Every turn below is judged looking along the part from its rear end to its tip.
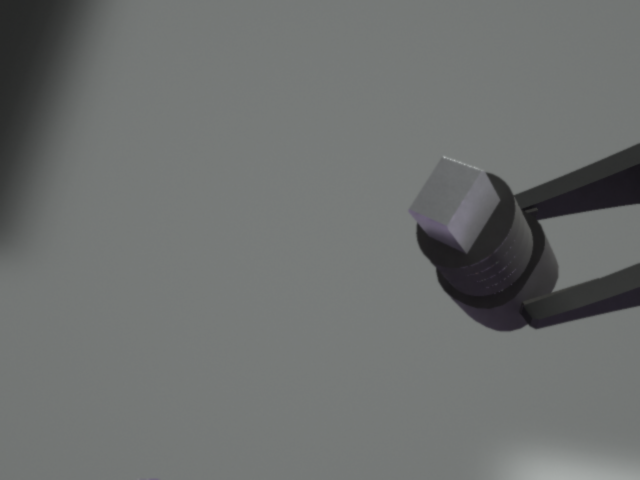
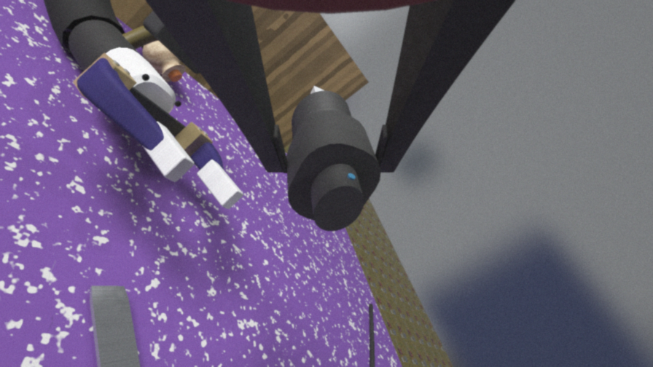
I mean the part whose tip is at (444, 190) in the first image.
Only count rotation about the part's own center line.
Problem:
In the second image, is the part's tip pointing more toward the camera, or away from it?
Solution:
Away

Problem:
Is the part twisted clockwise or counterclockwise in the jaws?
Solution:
Clockwise
